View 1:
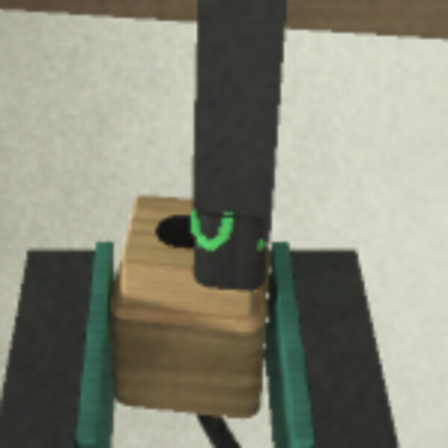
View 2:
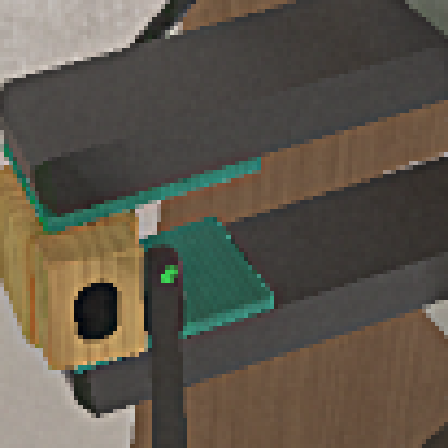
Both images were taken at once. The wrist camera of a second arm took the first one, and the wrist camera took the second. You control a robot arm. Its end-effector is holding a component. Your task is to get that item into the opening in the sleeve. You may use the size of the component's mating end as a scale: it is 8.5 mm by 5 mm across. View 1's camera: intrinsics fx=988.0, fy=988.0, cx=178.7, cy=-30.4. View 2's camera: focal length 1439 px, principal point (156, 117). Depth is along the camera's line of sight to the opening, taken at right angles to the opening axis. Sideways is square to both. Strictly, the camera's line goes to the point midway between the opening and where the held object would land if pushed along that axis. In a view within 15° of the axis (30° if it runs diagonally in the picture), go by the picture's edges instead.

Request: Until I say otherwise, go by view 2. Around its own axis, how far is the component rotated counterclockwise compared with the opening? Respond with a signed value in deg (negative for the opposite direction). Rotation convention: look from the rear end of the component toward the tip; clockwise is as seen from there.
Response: 1
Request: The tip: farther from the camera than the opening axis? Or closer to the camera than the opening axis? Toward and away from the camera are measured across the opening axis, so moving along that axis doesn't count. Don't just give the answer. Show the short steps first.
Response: View 2: tip at (161, 270), opening at (97, 312)
View 1: tip at (228, 279), opening at (193, 232)
Let g be the gap along the axis, d the offset away from view 2's camera, and s the offset to the right in view 2
s ≈ 9.6 mm
In view 2 it looks -1.0 mm out along the axis: 0.63 g + 0.77 d - 0.03 s = -1.0
In view 1 it looks -5.3 mm out along the axis: 0.74 g - 0.19 d - 0.65 s = -5.3
Solving: g = 0.9 mm, d = -1.6 mm
=> Closer
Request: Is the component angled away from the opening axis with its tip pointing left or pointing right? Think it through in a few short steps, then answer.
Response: Tip at (161, 270)
30 mm back along its center line: (168, 431)
If it were straight, that would be at (249, 421)
The difference has a component of 75.6 px left
At about 9.23 px/mm, that's 75.6 / 9.23 = 8.2 mm
Its rear end leans asin(8.2 / 30) = 16° that way, so its tip points right
=> Right
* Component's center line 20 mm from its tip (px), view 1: (236, 115)
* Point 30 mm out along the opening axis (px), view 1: (195, 26)
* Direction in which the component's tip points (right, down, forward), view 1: [-0.04, 0.98, 0.18]
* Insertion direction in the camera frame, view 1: [0.00, 0.89, 0.46]
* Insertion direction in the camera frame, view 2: [-0.31, -0.46, 0.83]
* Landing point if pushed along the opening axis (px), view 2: (159, 267)
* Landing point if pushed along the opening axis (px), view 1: (228, 285)
